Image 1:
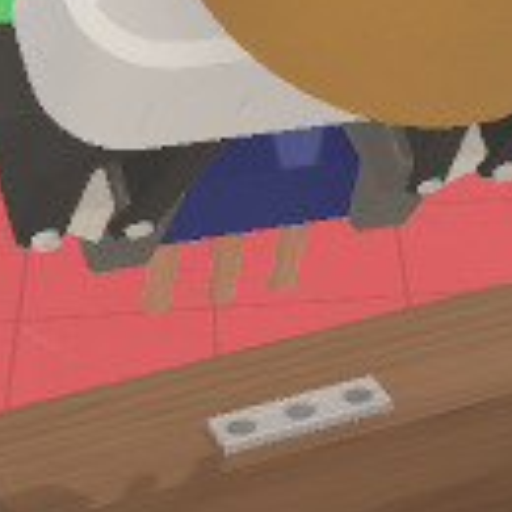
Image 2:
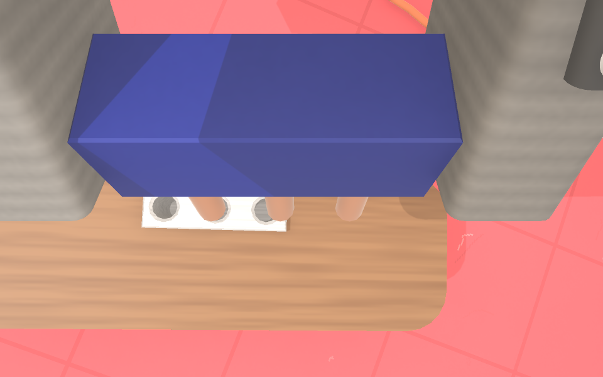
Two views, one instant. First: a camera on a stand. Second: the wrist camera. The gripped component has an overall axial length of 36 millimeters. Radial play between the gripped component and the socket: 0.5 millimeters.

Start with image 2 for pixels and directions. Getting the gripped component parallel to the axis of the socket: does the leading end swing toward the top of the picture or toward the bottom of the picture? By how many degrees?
up, 18.6 degrees

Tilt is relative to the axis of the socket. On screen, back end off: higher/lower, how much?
Higher, 18.6°

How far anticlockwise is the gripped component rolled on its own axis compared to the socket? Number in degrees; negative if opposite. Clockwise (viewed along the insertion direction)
+0.9

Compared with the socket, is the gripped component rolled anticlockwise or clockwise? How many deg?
anticlockwise, 0.9 degrees

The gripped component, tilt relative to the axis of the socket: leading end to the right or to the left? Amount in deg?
right, 5.4 degrees

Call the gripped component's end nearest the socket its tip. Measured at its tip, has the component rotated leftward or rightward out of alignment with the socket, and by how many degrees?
Rightward, 5.4°

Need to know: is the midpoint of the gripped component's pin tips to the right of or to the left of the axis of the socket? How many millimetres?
right, 14 mm

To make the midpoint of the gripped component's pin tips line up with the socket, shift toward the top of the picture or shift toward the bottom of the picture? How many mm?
up, 1 mm
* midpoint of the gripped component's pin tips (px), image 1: (219, 294)
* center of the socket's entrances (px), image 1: (299, 408)
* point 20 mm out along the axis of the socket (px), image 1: (293, 318)
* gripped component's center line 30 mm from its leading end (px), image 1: (242, 173)
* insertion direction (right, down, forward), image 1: [0.00, 0.85, 0.53]
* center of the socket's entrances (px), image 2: (215, 208)
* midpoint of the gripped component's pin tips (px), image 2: (280, 208)
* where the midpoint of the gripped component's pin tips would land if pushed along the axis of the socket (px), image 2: (273, 211)
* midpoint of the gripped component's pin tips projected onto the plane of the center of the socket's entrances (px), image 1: (231, 426)

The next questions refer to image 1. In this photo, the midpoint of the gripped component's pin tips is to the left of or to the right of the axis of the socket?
left

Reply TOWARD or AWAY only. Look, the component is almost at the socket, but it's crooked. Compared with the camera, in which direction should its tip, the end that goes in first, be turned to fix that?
TOWARD

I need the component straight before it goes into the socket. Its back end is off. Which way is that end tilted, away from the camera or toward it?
Toward the camera.
